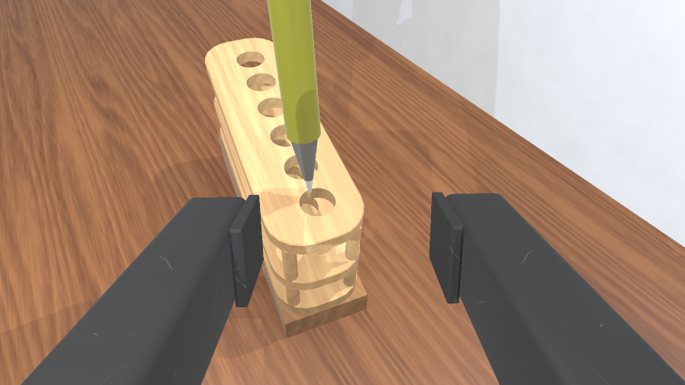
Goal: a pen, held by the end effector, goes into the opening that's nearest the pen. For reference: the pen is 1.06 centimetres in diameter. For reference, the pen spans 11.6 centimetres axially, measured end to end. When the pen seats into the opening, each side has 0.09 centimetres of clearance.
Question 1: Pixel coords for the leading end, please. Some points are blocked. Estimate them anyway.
(309, 191)

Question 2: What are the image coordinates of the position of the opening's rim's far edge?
(317, 188)

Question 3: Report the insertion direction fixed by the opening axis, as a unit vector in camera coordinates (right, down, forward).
[-0.04, 0.65, 0.76]

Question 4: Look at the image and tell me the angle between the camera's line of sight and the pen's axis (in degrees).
47

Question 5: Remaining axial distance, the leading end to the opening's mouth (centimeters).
0.3 cm

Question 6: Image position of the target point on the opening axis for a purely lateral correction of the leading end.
(317, 196)

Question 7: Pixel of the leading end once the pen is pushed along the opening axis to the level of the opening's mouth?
(310, 197)

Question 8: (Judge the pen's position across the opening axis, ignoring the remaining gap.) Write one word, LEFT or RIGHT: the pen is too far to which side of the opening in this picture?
LEFT

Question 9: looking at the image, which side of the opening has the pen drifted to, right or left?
left

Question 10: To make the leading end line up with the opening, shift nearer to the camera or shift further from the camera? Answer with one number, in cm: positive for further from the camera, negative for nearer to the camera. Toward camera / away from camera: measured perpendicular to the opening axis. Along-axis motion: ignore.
-0.2

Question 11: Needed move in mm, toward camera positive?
2 mm

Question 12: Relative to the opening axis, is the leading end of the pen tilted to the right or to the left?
right

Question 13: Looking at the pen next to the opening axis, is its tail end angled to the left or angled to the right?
left

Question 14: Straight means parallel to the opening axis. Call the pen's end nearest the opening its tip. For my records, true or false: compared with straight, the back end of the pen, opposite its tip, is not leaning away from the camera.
False
